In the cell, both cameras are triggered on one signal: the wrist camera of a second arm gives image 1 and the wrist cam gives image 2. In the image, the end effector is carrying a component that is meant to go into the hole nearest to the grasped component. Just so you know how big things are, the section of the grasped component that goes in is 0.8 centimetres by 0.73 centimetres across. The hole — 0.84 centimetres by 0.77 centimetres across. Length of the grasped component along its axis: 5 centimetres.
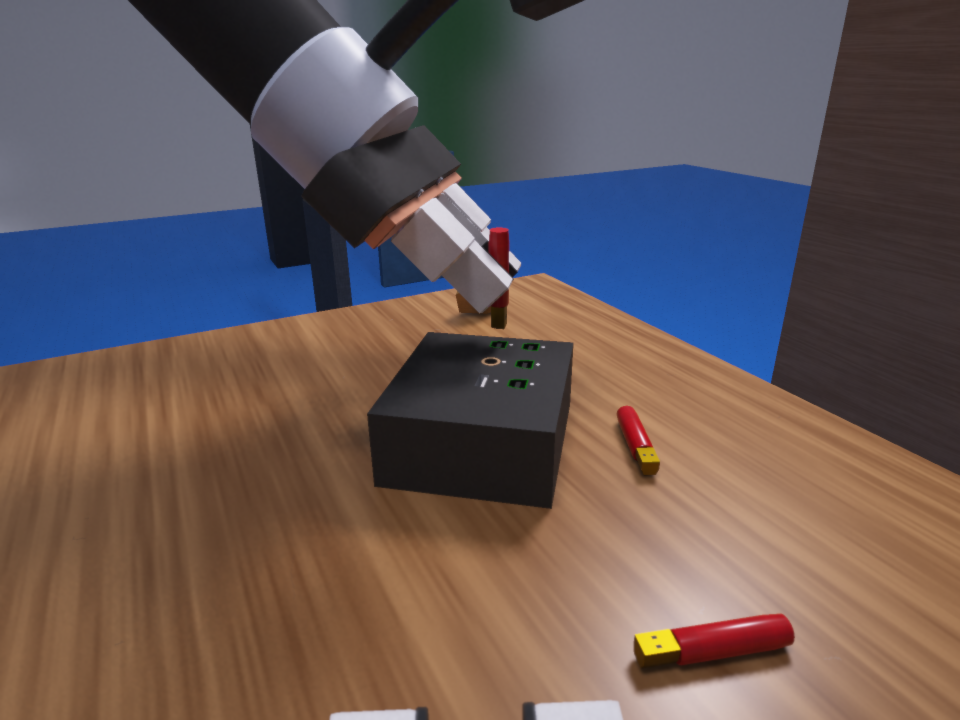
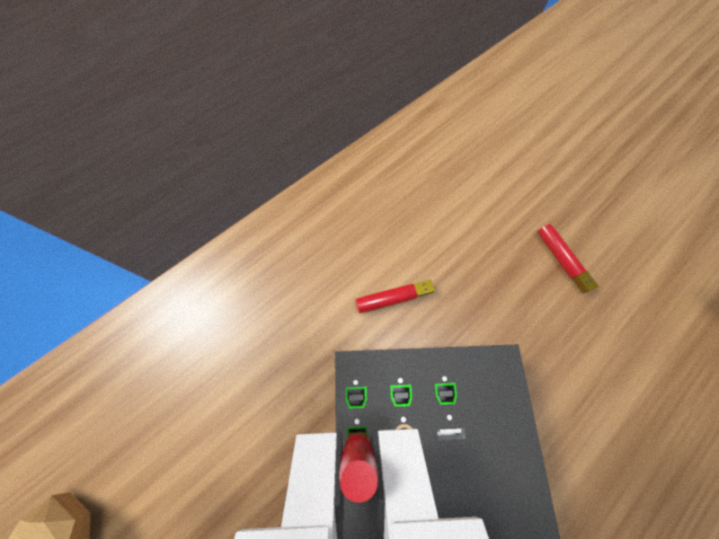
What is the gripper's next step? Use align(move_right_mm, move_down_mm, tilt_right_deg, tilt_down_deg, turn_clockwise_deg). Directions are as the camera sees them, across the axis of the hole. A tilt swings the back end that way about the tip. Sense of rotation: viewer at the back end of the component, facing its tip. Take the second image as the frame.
align(0.0, 0.0, 0, 0, 0)
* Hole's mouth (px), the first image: (498, 344)
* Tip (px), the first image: (498, 326)
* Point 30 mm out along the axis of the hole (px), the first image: (498, 290)
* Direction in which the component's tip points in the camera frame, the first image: [0.01, 0.91, 0.42]
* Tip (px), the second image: (357, 442)
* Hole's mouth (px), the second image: (357, 437)
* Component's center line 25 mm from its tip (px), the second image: (358, 457)
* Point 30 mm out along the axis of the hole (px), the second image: (357, 453)
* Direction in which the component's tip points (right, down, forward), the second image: [-0.01, 0.34, 0.94]
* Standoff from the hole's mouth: 10.3 mm
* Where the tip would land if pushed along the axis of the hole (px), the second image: (357, 437)
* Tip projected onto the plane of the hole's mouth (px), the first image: (498, 344)
